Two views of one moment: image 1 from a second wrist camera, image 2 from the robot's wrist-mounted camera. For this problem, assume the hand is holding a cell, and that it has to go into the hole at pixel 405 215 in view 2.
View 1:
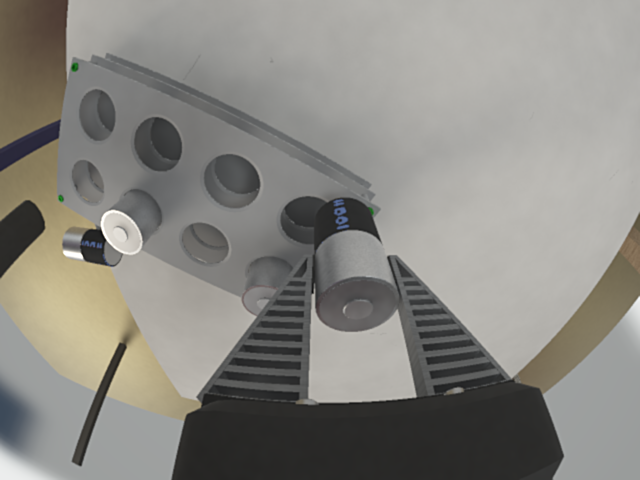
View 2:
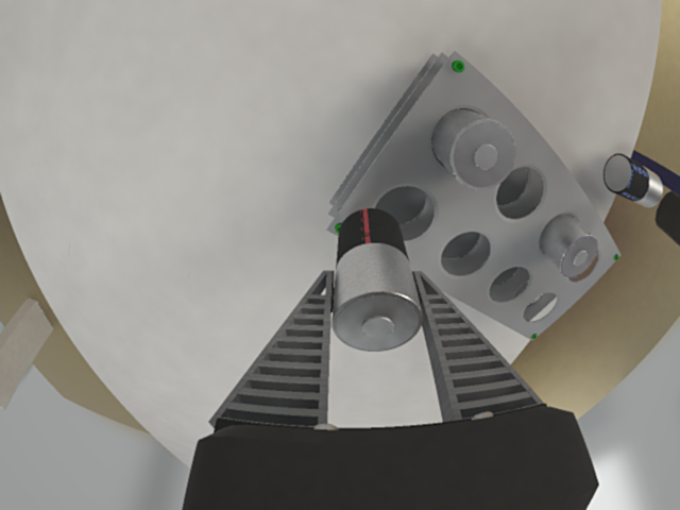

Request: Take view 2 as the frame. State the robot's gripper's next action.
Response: Move the cell 21.1 mm to the right. Then guide it straight in.
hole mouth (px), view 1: x=308, y=222
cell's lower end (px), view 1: x=343, y=223
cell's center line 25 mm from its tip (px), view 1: x=348, y=251
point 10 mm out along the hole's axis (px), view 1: x=307, y=231
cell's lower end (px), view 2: x=369, y=236
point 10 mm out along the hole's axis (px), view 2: x=408, y=224
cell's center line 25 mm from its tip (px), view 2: x=372, y=265
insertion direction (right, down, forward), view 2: [0.00, -0.58, 0.82]
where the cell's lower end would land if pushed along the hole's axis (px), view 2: x=368, y=225
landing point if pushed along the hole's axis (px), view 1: x=342, y=213

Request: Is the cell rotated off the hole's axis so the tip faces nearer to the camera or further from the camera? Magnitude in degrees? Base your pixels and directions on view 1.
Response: 0°

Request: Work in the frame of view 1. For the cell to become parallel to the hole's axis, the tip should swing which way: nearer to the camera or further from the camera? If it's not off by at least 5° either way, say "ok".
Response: ok
